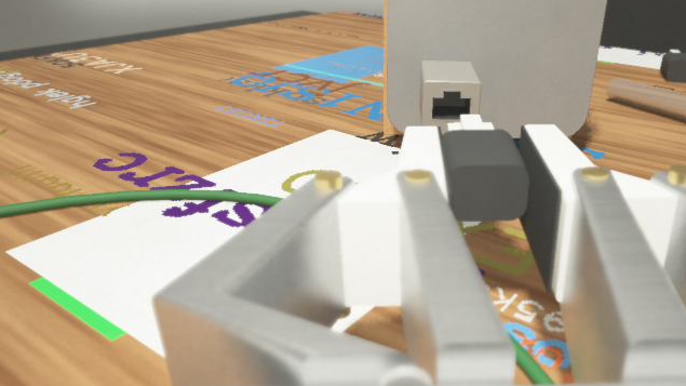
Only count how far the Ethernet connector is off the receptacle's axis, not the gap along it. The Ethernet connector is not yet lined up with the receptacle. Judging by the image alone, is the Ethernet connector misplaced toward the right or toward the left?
Toward the right
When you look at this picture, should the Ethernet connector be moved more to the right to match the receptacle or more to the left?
left
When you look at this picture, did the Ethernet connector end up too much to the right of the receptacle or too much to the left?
right
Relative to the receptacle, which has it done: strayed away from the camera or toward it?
toward
